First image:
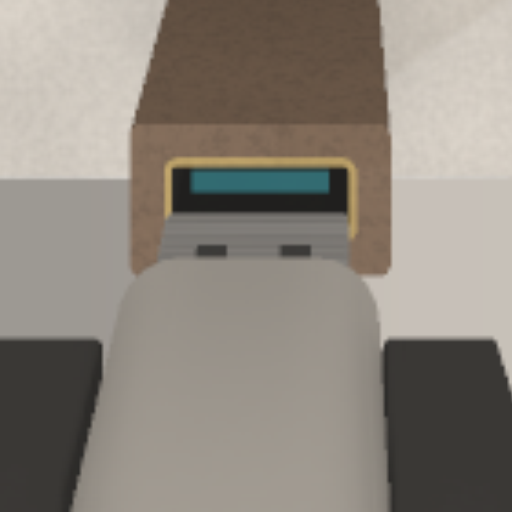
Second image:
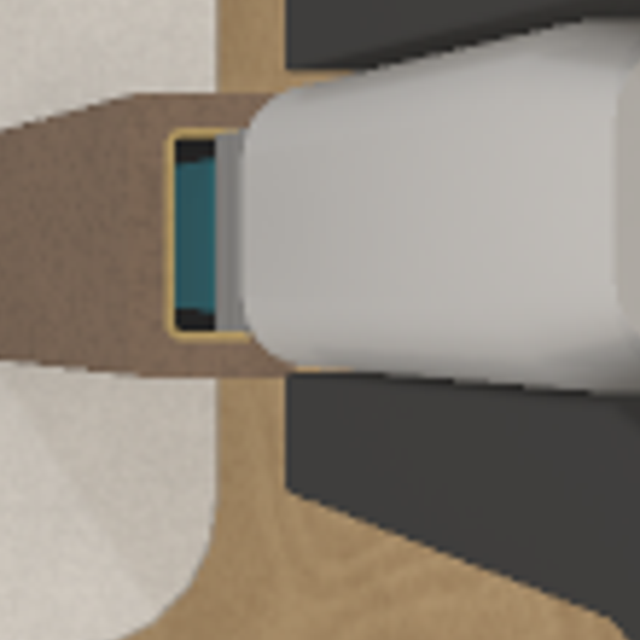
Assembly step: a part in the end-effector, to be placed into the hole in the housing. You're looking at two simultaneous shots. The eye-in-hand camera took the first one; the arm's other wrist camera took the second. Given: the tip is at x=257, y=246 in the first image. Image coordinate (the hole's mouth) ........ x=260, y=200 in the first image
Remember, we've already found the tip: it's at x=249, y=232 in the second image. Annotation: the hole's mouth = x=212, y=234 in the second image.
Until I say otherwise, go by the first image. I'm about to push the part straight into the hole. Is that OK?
Yes. It's lined up and straight, so guide it straight in.
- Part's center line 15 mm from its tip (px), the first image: x=246, y=368
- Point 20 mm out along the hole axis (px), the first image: x=246, y=351
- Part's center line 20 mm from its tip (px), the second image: x=400, y=222
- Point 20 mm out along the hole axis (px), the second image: x=347, y=224
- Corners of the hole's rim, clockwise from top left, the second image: x=173, y=137, x=250, y=137, x=250, y=331, x=173, y=331
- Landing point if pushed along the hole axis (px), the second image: x=209, y=235
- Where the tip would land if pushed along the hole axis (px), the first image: x=260, y=202
